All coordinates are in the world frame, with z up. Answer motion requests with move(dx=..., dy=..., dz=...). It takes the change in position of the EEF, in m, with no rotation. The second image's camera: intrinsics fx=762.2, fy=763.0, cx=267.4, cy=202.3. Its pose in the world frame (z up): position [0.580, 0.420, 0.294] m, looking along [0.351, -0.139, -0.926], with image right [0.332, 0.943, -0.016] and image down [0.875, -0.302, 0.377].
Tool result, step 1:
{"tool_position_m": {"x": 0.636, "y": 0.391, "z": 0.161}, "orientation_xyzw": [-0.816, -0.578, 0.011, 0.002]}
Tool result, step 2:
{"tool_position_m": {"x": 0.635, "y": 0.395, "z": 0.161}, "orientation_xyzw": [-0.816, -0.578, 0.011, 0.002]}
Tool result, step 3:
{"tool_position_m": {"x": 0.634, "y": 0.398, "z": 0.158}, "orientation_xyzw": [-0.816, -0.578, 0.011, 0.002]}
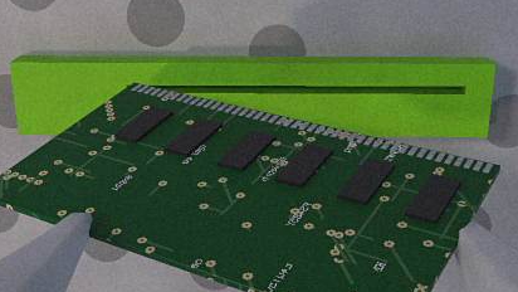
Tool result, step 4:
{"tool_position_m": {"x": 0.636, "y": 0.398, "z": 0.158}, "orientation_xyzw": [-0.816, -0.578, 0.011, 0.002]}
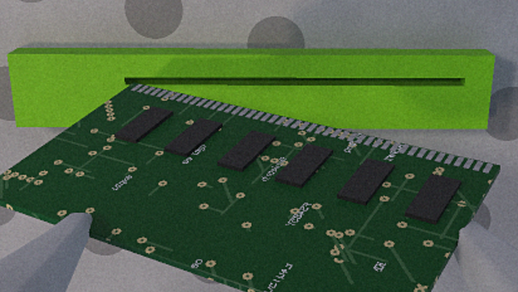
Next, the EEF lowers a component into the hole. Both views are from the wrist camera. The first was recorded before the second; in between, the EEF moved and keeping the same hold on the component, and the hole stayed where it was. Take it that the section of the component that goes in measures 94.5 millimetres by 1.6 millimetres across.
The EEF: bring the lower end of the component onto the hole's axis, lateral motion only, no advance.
move(dx=0.000, dy=0.000, dz=0.000)
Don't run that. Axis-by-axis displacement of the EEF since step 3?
{"x": 0.002, "y": 0.000, "z": 0.000}
